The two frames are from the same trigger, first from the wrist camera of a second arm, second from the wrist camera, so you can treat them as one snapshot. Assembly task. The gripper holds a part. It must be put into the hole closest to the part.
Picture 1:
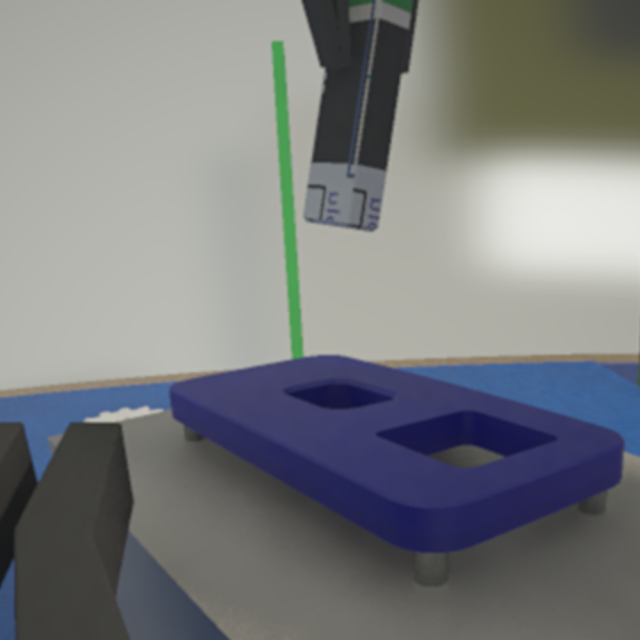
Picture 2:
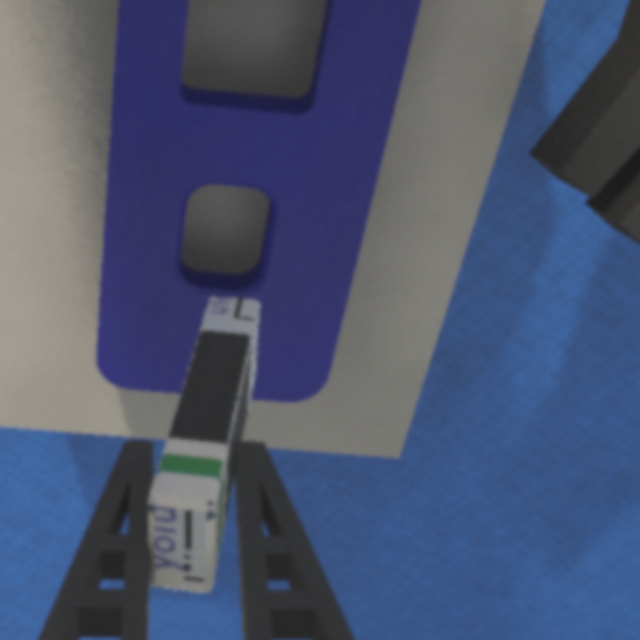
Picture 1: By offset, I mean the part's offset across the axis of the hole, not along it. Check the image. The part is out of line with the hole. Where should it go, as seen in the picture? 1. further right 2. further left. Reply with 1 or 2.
2
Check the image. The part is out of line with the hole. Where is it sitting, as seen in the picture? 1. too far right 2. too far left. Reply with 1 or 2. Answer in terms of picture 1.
1
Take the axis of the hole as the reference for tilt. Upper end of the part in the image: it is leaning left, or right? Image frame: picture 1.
right
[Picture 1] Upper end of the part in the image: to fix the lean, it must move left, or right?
left
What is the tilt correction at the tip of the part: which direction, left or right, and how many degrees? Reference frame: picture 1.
Right, 11°
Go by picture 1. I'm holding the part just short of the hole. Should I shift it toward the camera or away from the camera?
I should shift it away from the camera.
